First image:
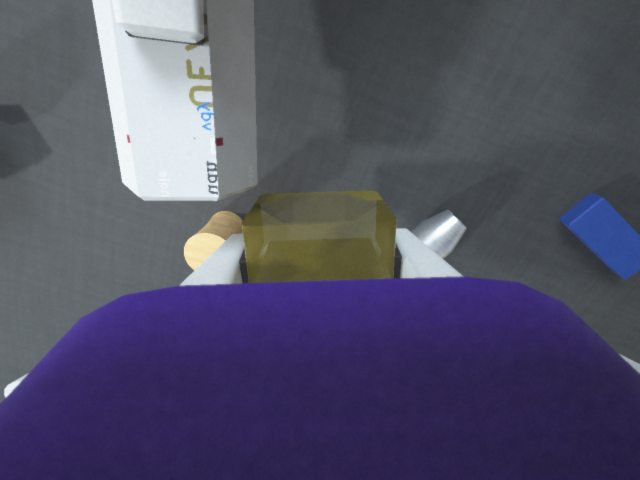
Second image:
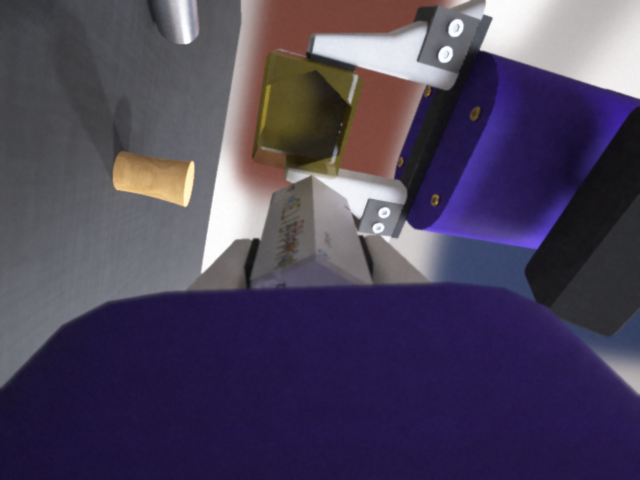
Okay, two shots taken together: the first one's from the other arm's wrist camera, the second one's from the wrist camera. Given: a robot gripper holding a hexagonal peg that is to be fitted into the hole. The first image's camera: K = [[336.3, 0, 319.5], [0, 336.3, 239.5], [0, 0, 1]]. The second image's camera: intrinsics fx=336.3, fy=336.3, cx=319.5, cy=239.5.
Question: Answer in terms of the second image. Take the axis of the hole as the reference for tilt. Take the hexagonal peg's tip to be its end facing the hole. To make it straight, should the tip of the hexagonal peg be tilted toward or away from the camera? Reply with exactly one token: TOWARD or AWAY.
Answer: TOWARD
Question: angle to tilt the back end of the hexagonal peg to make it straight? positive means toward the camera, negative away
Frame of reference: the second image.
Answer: -4.3°
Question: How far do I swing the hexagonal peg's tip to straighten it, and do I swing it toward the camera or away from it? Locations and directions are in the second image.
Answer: 4.3°, toward the camera
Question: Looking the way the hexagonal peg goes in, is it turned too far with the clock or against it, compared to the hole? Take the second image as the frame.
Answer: Against it
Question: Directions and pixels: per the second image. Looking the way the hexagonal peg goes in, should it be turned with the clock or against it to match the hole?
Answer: With it
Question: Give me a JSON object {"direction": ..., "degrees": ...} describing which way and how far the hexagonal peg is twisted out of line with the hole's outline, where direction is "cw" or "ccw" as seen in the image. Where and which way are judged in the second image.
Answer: {"direction": "ccw", "degrees": 8.3}
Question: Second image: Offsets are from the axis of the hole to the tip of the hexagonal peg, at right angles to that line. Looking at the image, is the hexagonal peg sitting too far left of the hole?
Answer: No
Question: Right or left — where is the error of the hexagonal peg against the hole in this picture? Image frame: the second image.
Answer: Right
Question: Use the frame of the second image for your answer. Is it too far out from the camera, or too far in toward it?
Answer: Too far out from the camera, 32.3 mm.
